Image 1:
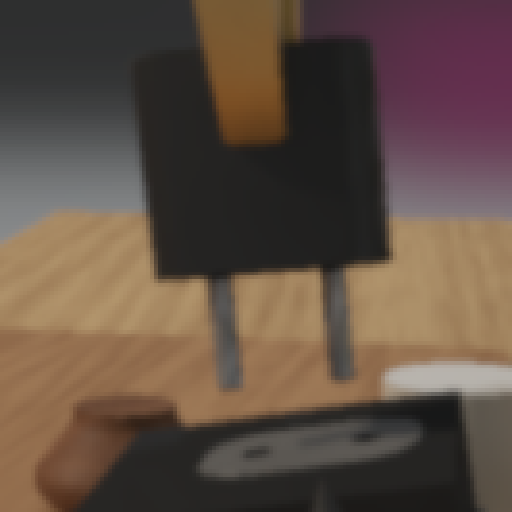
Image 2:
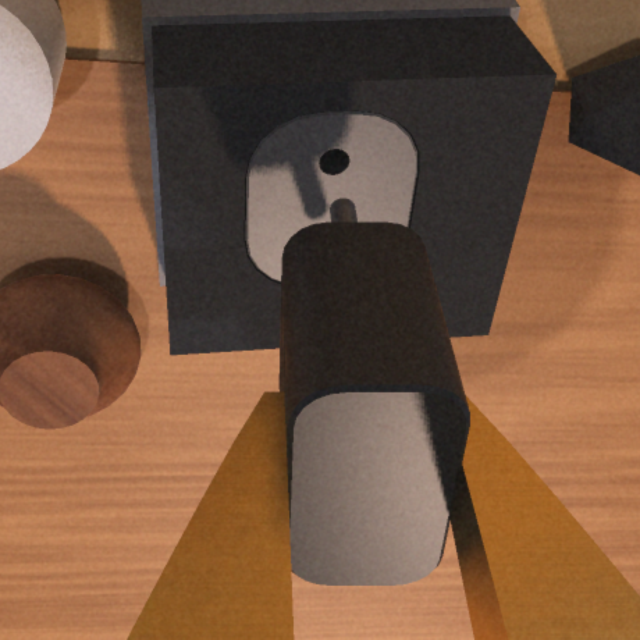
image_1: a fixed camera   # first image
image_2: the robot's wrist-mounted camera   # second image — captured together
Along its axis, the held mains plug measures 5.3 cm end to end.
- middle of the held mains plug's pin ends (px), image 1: [286, 385]
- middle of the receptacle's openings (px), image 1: [311, 445]
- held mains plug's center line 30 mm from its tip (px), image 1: [268, 199]
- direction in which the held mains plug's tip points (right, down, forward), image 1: [0.08, 0.97, 0.24]
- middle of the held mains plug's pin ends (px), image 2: [339, 253]
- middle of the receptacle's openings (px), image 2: [330, 206]
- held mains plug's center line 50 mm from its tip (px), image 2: [369, 480]
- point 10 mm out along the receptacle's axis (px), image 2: [340, 239]
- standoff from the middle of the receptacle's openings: 10.7 mm
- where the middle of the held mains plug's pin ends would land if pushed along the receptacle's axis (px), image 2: [328, 216]
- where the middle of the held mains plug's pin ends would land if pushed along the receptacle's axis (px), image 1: [297, 447]
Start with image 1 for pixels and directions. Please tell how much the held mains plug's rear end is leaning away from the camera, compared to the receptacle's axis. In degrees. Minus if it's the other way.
6
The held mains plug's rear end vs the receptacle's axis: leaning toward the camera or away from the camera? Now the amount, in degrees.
away, 6°
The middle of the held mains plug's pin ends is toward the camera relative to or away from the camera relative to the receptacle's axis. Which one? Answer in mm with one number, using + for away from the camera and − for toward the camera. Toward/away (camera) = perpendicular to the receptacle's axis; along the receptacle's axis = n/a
0.5
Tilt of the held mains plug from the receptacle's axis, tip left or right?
left
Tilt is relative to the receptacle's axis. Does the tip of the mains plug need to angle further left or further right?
Further right
